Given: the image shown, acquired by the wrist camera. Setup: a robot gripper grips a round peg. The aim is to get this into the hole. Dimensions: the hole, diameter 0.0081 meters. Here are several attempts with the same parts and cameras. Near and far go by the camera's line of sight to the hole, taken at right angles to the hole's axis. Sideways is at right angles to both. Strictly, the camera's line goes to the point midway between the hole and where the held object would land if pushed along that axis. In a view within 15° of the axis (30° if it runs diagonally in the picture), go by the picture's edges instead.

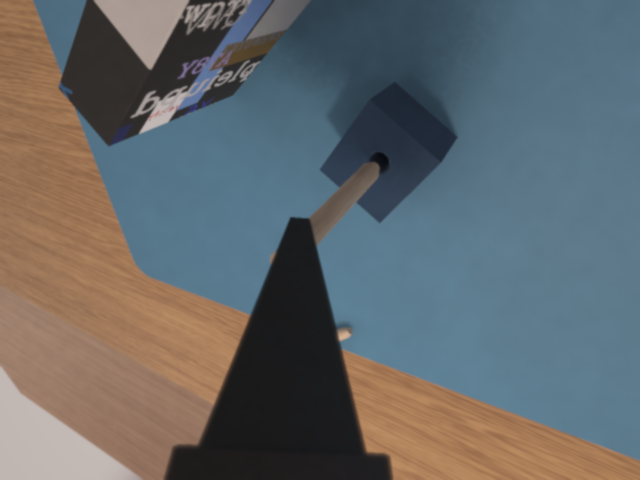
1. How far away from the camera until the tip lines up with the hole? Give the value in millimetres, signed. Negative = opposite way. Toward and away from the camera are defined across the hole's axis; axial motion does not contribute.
0.0
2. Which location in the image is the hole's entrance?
(378, 162)

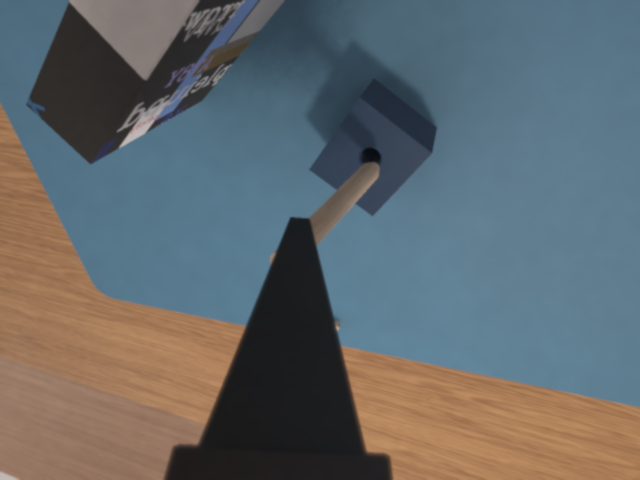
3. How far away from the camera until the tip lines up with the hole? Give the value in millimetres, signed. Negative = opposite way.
1.5
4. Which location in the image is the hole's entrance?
(370, 157)

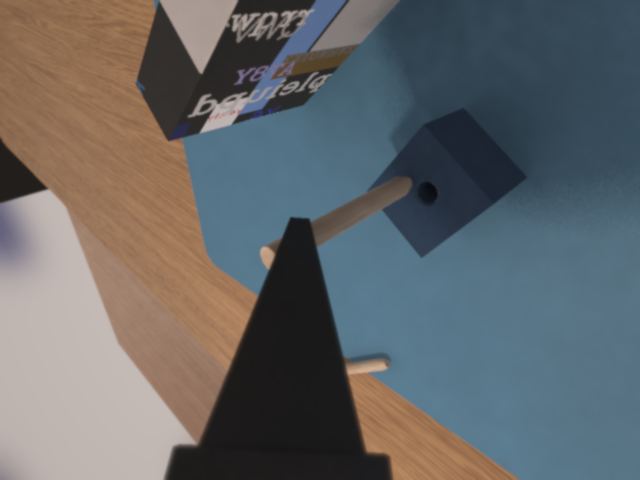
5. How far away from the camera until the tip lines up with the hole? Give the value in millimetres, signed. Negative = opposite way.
-4.8
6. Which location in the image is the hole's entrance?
(426, 193)

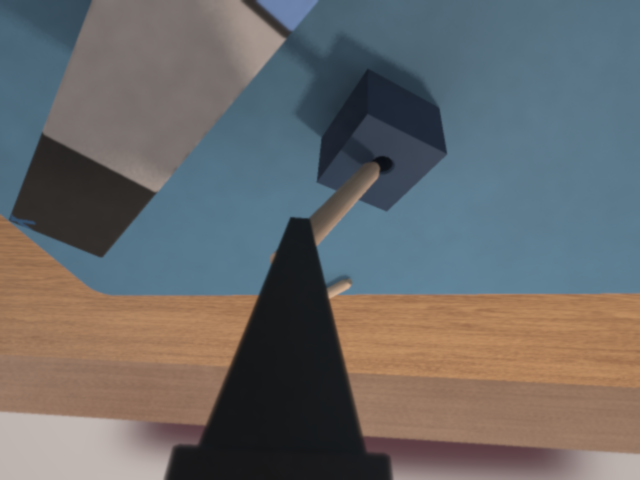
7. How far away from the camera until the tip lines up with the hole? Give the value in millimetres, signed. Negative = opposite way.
0.5
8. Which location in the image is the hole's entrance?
(382, 165)

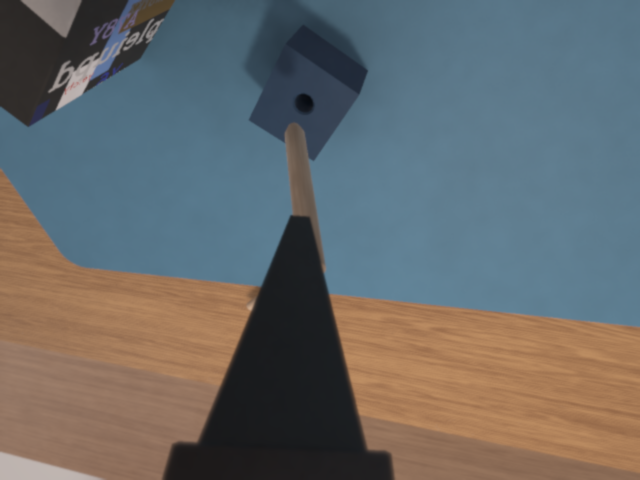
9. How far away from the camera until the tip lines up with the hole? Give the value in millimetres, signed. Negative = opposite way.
2.4
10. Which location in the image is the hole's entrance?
(303, 103)

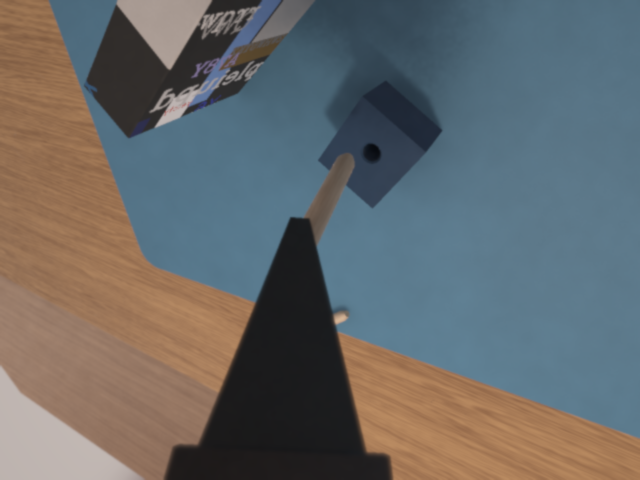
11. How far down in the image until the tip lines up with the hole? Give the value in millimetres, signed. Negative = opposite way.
5.8
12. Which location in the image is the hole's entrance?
(370, 153)

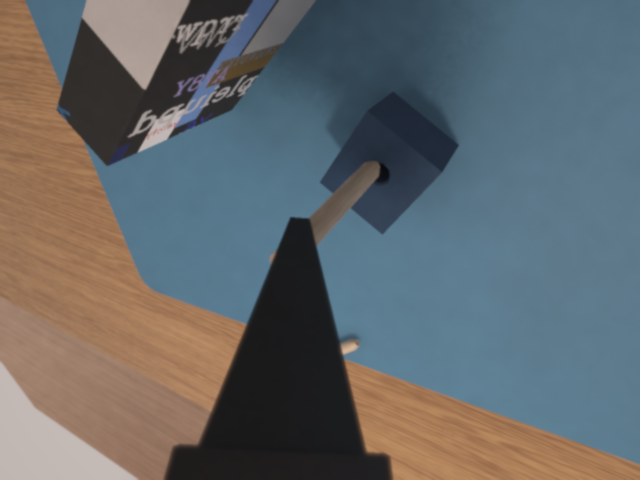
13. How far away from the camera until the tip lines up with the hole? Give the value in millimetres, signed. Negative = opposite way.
1.4
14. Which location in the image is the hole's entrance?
(378, 173)

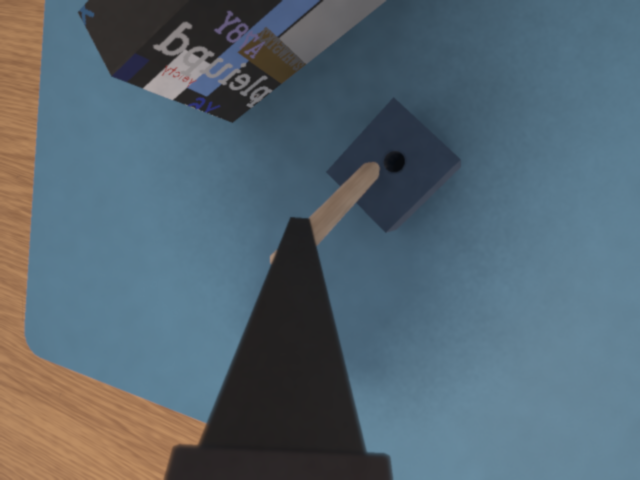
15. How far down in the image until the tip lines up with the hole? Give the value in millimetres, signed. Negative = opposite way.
-2.3
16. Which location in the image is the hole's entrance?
(393, 161)
